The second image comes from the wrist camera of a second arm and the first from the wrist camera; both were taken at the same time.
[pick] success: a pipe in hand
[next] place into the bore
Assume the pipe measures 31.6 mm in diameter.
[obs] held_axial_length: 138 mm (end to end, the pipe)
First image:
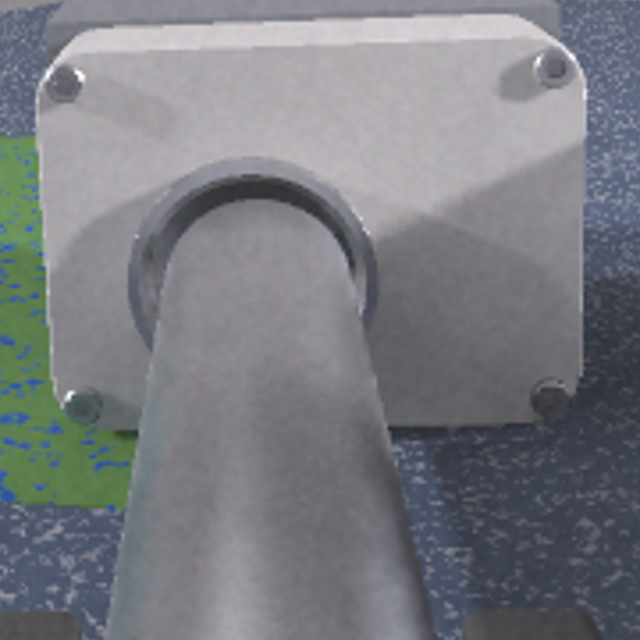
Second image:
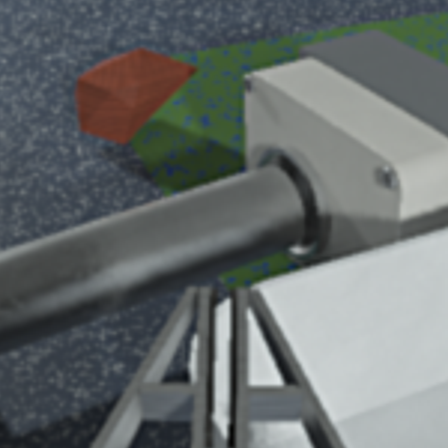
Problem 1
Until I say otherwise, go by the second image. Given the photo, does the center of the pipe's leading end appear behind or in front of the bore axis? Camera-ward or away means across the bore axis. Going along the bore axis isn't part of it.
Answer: In front
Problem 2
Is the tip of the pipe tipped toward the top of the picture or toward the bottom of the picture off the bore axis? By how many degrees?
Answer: 0 degrees
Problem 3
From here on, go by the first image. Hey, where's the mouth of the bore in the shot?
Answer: [252, 284]
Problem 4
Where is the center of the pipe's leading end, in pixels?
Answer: [257, 289]
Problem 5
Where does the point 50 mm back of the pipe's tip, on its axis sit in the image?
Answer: [261, 410]
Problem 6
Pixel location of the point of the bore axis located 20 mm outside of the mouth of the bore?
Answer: [253, 325]
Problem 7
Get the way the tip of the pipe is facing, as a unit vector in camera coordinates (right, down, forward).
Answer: [0.07, -0.20, 0.98]
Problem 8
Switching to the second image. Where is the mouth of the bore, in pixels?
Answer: [287, 203]
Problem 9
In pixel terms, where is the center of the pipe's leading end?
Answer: [280, 206]
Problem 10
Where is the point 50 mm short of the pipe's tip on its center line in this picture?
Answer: [158, 248]
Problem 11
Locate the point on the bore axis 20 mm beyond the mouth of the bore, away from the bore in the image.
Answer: [241, 219]
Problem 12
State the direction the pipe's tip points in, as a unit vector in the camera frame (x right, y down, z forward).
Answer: [0.86, -0.30, 0.41]
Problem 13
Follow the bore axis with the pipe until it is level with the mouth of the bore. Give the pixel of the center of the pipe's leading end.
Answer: [288, 203]
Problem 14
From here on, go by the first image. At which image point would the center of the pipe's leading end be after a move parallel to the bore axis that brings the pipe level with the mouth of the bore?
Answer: [257, 282]
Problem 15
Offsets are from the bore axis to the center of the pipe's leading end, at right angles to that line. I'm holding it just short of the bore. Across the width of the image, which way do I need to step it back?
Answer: To the left.
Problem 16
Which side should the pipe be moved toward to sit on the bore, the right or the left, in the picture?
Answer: left
